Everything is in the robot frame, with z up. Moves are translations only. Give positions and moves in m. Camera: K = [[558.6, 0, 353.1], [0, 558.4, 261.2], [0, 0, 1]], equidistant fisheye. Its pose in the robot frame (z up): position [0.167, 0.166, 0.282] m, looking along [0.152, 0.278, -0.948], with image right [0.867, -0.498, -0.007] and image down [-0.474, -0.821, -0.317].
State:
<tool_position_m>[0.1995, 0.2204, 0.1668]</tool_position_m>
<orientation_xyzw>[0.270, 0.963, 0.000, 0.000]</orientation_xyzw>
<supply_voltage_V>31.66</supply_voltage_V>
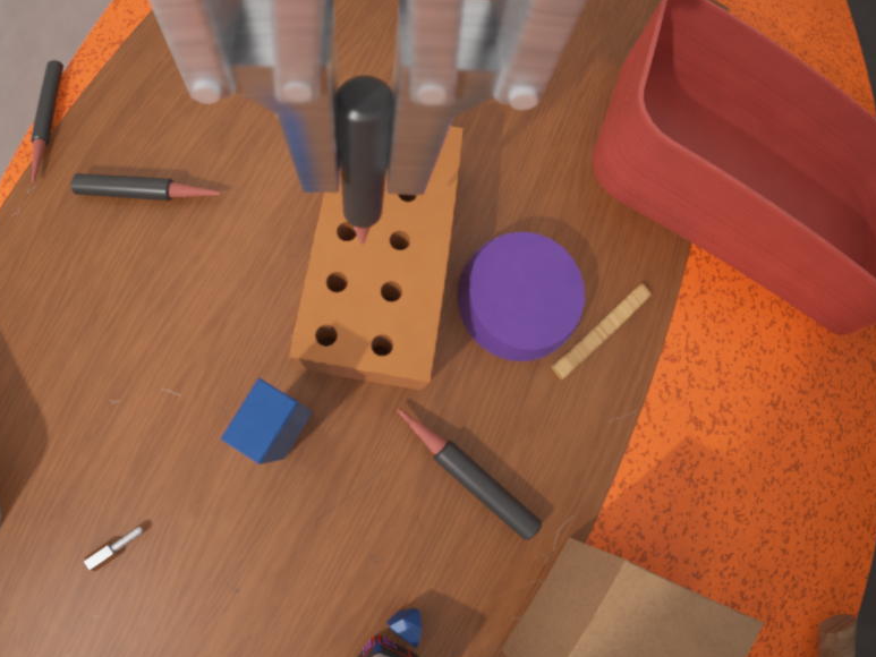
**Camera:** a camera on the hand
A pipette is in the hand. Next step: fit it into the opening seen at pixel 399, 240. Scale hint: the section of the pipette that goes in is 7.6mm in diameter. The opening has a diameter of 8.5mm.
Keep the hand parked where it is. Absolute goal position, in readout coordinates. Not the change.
[0.1995, 0.2204, 0.1668]
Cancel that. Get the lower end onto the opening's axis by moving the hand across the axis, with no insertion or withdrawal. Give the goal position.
[0.2207, 0.2262, 0.1668]
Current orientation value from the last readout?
[0.270, 0.963, 0.000, 0.000]
